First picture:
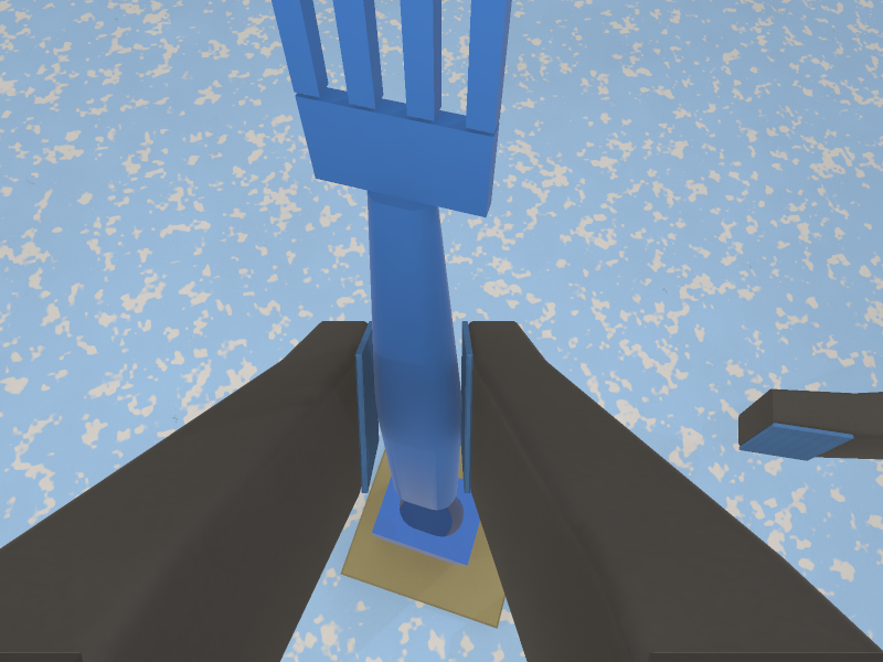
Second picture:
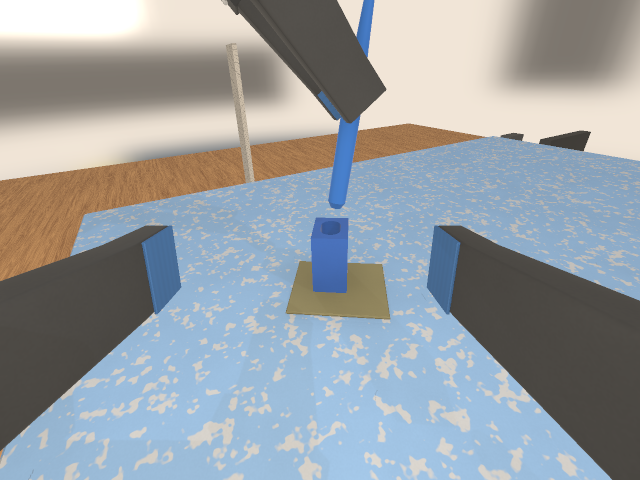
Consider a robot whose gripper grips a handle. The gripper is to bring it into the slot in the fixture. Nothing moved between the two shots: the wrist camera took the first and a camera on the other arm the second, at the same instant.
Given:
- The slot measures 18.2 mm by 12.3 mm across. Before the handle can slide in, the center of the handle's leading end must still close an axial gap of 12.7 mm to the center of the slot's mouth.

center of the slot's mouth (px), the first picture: (431, 509)
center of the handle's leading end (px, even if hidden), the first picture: (425, 490)
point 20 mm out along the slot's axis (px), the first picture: (436, 503)
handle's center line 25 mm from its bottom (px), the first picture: (423, 458)
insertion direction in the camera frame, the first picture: [-0.08, 0.36, 0.93]
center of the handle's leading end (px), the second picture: (335, 206)
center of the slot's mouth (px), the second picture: (330, 227)
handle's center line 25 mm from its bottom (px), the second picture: (342, 165)
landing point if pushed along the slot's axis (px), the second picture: (335, 225)
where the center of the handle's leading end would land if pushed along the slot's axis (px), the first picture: (423, 495)
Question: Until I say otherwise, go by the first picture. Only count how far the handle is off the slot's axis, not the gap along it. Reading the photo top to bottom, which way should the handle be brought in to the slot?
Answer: Toward the bottom
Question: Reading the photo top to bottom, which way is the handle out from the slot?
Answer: Toward the top
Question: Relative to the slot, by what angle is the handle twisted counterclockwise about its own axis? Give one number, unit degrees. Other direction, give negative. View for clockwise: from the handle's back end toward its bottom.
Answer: 0
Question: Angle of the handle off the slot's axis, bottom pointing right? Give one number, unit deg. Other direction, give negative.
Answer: 4
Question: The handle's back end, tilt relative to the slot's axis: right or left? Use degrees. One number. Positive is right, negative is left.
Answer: -4
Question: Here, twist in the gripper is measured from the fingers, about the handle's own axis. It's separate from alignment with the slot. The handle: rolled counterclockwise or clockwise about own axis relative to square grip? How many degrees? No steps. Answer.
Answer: 17° clockwise
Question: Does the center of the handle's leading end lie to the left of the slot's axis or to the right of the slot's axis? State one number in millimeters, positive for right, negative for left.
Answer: -2.3
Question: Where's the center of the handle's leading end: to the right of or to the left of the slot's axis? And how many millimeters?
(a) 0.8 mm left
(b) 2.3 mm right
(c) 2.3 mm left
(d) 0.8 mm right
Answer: c
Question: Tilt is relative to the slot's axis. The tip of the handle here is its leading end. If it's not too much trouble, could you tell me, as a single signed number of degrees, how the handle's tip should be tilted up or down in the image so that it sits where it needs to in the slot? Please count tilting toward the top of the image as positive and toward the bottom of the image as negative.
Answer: +10°
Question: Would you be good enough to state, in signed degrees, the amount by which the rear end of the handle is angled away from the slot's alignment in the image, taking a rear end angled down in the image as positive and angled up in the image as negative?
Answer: -10°
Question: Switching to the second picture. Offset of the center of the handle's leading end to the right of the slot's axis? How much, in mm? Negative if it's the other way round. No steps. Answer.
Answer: 3.2
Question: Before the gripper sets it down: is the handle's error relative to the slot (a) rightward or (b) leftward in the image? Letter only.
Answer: a
